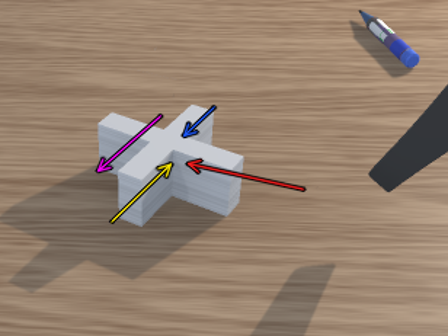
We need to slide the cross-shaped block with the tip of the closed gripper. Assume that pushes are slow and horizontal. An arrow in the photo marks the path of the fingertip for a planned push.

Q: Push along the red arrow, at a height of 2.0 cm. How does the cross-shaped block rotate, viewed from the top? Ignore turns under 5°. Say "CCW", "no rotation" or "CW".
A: no rotation
